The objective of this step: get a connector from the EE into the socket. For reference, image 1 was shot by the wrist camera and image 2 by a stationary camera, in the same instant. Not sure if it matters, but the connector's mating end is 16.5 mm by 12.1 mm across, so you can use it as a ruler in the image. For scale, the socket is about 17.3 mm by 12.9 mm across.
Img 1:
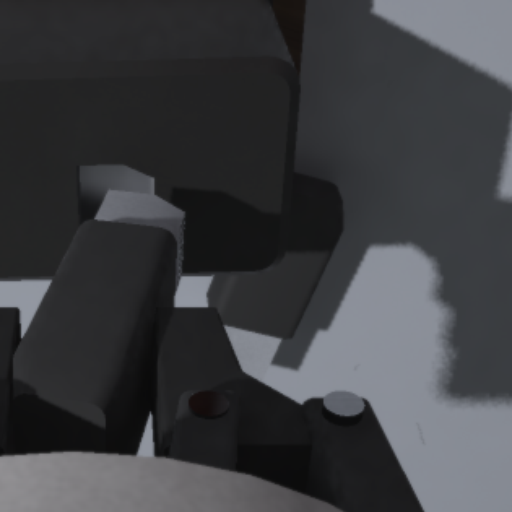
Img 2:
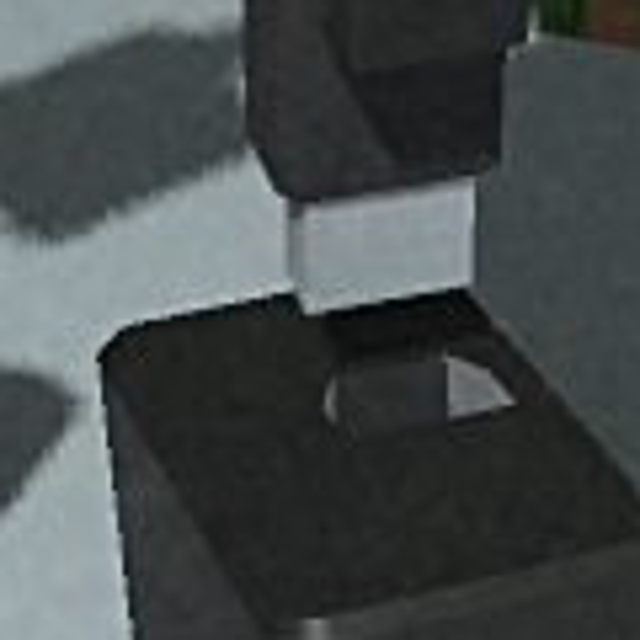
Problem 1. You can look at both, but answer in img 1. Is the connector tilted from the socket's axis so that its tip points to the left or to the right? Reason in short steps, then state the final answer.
Tip at (146, 239)
30 mm back along its center line: (102, 348)
If it were straight, that would be at (153, 348)
The difference has a component of 51.1 px to the left
At about 7.3 px/mm, that's 51.1 / 7.3 = 7.0 mm
Its tail end leans asin(7.0 / 30) = 13° that way, so its tip points to the right
=> Right
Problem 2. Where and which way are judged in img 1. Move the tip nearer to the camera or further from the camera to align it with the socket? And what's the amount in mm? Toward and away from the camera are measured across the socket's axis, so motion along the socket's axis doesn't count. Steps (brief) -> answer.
Img 1: tip at (146, 239), socket at (116, 211)
Img 2: tip at (370, 264), socket at (410, 394)
Let g be the gap along the axis, d the offset away from img 1's camera, and s the offset to the right in img 1
s ≈ 4.7 mm
In img 1 it looks 4.5 mm out along the axis: 0.47 g + 0.88 d - 0.02 s = 4.5
In img 2 it looks 13.0 mm out along the axis: 0.89 g + 0.15 d + 0.44 s = 13.0
Solving: g = 12.5 mm, d = -1.5 mm
=> Further, 1.5 mm
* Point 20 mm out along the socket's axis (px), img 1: (117, 273)
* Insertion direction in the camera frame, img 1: [0.00, -0.60, 0.80]
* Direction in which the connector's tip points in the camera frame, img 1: [0.23, -0.60, 0.77]
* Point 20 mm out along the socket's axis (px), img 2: (396, 210)
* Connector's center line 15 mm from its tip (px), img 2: (372, 139)
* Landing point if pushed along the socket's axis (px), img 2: (379, 378)
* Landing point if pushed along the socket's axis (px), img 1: (143, 202)
